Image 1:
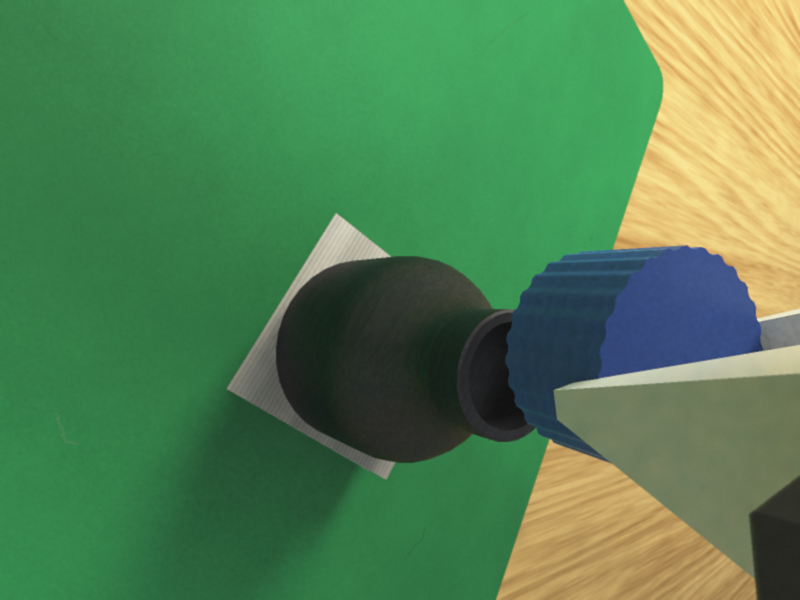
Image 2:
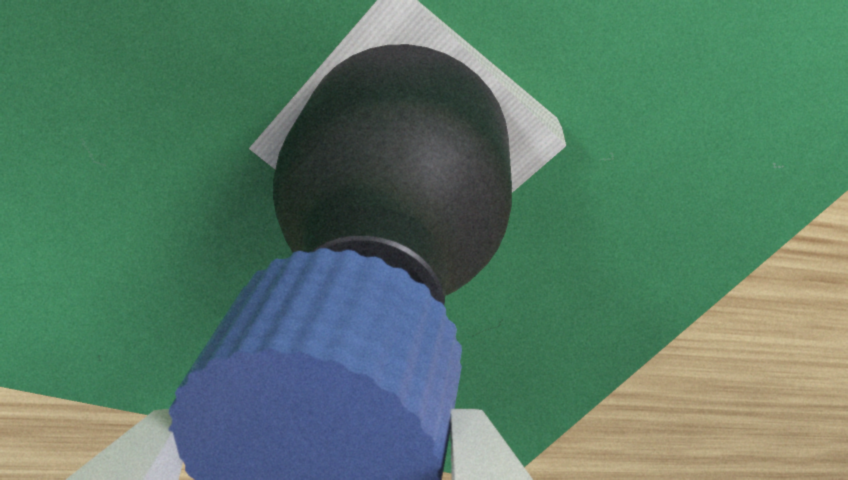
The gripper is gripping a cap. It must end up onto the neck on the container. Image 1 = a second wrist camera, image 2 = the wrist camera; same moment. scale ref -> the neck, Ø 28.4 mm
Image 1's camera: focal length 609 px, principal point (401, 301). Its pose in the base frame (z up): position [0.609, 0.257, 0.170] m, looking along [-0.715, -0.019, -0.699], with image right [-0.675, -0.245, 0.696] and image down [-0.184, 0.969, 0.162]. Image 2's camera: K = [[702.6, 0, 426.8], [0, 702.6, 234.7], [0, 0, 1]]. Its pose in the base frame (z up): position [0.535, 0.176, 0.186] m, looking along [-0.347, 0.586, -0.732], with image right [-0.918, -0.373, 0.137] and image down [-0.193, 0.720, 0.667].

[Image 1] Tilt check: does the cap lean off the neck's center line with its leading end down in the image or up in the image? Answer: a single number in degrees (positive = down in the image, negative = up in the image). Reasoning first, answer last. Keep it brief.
Leading end at (585, 349)
20 mm back along its center line: (679, 362)
If it were straight, that would be at (686, 359)
The difference has a component of 4.0 px down in the image
At about 6.52 px/mm, that's 4.0 / 6.52 = 0.6 mm
Its back end leans asin(0.6 / 20) = 2° that way, so its leading end points up in the image
Answer: -2
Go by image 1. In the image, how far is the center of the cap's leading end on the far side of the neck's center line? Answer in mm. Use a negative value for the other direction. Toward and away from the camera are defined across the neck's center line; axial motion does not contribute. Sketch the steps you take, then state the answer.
Image 1: leading end at (585, 349), neck at (512, 375)
Image 2: leading end at (346, 347), neck at (367, 303)
Let g be the gap along the axis, d the offset away from image 1's camera, and s the offset downward in image 1
s ≈ -7.1 mm
In image 1 it looks 12.3 mm out along the axis: 0.67 g + 0.74 d + 0.03 s = 12.3
In image 2 it looks -1.6 mm across the axis (right is positive): 1.0 d - 0.09 s = -1.6
Solving: g = 21.1 mm, d = -2.2 mm
Answer: -2.2
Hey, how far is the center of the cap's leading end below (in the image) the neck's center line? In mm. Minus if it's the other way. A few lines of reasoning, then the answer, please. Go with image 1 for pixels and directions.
Leading end at (585, 349), neck at (512, 375)
Gap along the axis ≈ 21.1 mm
Pushed straight on, it lands at (508, 341)
Its miss has a component of 33.4 px up in the image
Scale that way ≈ 4.72 px/mm
Offset = 33.4 / 4.72 = 7.1 mm
Answer: -7.1
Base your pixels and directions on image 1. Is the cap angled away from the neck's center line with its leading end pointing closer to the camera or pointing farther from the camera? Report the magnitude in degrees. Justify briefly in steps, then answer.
If it were straight, the cap would be seen about 48° from end-on
It's seen about 43° from end-on
Its back end leans 48 - 43 = 5° closer to the camera, so its leading end points farther from the camera
Answer: Farther, 5°
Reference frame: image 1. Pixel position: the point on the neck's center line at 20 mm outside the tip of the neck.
(584, 388)
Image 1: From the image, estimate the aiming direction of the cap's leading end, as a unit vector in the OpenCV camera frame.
[-0.44, -0.03, 0.90]
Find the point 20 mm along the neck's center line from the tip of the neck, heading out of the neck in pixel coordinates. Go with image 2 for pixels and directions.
(349, 378)
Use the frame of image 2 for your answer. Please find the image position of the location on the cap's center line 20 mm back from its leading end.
(306, 448)
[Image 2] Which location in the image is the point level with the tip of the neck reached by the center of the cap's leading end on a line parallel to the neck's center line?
(366, 269)
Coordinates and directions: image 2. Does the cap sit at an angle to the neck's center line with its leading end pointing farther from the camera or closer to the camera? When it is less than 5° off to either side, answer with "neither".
neither
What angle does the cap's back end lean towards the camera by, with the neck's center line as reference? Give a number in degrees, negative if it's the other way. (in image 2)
-1
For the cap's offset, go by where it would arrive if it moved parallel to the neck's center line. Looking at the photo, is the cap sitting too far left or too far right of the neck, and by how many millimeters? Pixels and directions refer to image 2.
Too far left, 1.7 mm
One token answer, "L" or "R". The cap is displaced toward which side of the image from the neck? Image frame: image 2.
L
